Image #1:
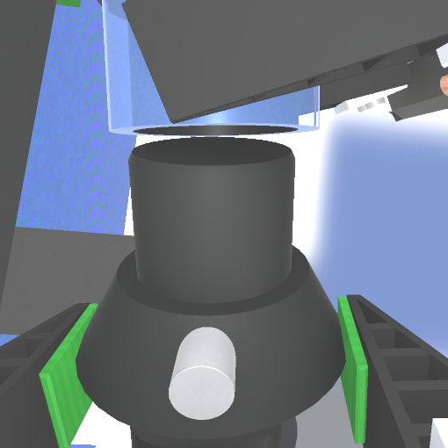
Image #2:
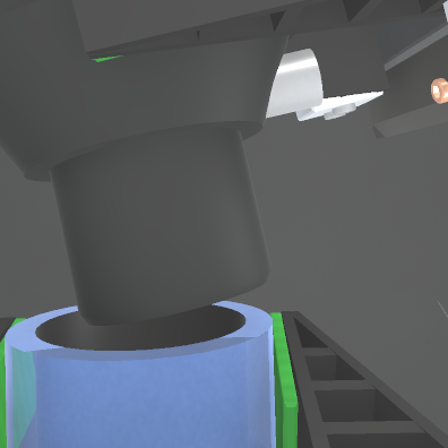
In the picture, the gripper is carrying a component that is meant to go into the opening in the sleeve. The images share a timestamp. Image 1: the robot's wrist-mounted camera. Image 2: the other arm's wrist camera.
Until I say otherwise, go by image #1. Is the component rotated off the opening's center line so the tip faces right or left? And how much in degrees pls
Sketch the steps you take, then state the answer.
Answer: Tip at [213, 148]
50 mm back along its center line: [217, 370]
If it were straight, that would be at [221, 399]
The difference has a component of 3.3 px left
At about 4.76 px/mm, that's 3.3 / 4.76 = 0.7 mm
Its tail end leans asin(0.7 / 50) = 1° that way, so its tip points right
So: 1 deg right
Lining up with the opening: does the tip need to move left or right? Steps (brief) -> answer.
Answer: Tip at [213, 148], opening at [217, 131]
Gap along the axis ≈ 3.6 mm
Pushed straight in, it lands at [213, 129]
Its miss has a component of 4.2 px left
Scale that way ≈ 5.16 px/mm
Offset = 4.2 / 5.16 = 0.8 mm
So: right
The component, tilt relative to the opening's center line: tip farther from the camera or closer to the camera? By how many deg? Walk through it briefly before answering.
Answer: Tip at [213, 148]
50 mm back along its center line: [217, 370]
If it were straight, that would be at [221, 399]
The difference has a component of 25.4 px farther from the camera
At about 2.57 px/mm, that's 25.4 / 2.57 = 9.9 mm
Its tail end leans asin(9.9 / 50) = 11° that way, so its tip points closer to the camera
So: 11 deg closer
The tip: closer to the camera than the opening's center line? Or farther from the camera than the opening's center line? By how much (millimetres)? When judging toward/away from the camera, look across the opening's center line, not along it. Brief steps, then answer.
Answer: Image #1: tip at [213, 148], opening at [217, 131]
Image #2: tip at [179, 297], opening at [143, 321]
Let g be the gap along the axis, d the offset away from image #1's camera, and s the offset to the right in image #1
s ≈ -0.8 mm
In image #1 it looks 3.2 mm out along the axis: 1.0 g + 0.06 d = 3.2
In image #2 it looks 5.7 mm across the axis (right is positive): -0.97 d - 0.23 s = 5.7
Solving: g = 3.5 mm, d = -5.7 mm
So: 5.7 mm closer
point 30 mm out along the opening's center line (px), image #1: [221, 276]
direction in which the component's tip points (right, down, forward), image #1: [0.02, -0.96, -0.29]
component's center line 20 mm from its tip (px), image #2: [152, 176]
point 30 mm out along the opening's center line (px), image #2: [139, 133]
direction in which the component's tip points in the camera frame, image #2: [0.22, 0.97, -0.05]
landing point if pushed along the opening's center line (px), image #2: [179, 320]
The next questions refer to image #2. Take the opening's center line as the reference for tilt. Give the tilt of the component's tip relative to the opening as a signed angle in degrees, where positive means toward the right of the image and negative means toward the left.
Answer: +11°
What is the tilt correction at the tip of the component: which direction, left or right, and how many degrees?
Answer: Left, 11°
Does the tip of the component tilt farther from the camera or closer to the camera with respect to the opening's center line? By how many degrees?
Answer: 3 deg closer
